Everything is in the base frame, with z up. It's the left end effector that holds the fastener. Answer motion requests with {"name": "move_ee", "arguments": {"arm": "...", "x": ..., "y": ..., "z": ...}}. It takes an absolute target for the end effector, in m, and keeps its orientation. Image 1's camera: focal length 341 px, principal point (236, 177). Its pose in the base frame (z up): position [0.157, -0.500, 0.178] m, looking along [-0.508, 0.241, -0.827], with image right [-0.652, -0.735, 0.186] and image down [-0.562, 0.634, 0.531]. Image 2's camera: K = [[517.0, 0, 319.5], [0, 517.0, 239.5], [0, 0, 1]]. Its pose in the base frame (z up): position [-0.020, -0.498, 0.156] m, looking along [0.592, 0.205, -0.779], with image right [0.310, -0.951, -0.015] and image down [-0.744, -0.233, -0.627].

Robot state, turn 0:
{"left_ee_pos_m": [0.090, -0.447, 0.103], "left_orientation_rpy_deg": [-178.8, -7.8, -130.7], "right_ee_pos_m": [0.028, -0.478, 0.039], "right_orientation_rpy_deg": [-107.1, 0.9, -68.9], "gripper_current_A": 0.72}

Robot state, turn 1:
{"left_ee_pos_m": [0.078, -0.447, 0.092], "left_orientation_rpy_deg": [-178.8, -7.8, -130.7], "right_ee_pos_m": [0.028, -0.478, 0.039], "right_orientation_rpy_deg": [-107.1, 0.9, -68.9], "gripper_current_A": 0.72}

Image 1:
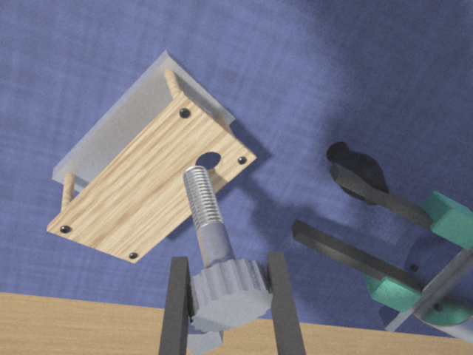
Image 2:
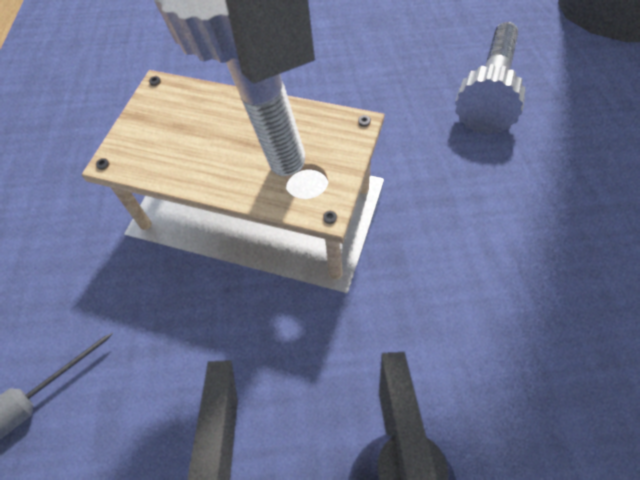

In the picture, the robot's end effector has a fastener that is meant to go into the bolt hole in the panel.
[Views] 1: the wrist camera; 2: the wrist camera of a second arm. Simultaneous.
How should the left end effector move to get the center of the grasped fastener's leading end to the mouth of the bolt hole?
{"name": "move_ee", "arguments": {"arm": "left", "x": 0.075, "y": -0.454, "z": 0.088}}

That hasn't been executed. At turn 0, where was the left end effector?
[0.090, -0.447, 0.103]

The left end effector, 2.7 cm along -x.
{"name": "move_ee", "arguments": {"arm": "left", "x": 0.051, "y": -0.447, "z": 0.092}}
